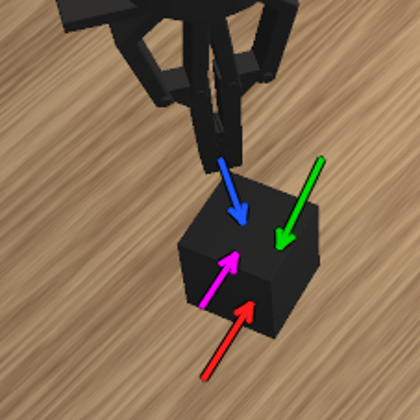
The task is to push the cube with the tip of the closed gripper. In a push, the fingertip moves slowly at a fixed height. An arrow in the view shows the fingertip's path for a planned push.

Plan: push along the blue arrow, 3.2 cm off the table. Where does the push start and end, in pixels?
From [220, 160] to [242, 221]

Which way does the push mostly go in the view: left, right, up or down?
down

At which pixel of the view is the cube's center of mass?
[251, 255]

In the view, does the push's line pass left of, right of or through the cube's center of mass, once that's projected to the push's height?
Through it

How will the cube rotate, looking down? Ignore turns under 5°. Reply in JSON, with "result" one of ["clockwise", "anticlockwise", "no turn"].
{"result": "no turn"}
